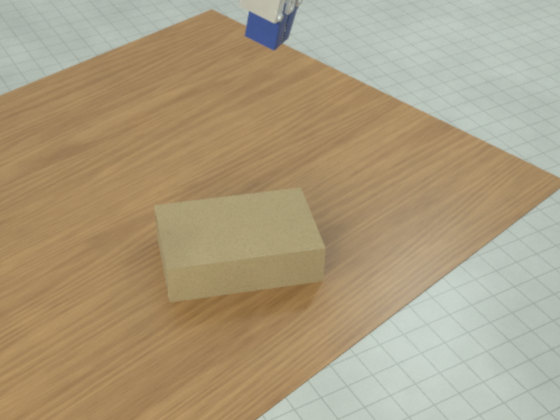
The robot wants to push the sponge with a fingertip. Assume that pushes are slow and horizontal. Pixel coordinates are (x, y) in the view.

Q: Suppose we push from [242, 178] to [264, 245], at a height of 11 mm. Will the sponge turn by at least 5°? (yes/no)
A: yes
